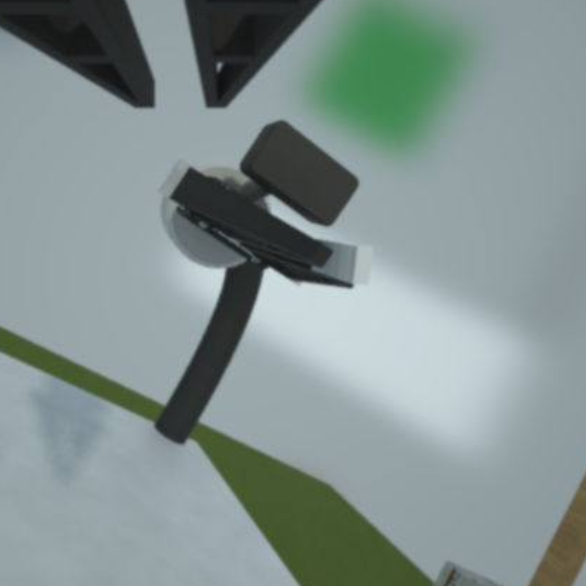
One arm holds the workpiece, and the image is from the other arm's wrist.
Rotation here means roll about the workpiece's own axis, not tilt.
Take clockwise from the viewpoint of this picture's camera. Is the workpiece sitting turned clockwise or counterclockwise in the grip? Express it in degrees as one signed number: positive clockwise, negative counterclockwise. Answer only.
-28
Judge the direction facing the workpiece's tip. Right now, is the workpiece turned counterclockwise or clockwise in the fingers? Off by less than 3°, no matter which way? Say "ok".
Counterclockwise
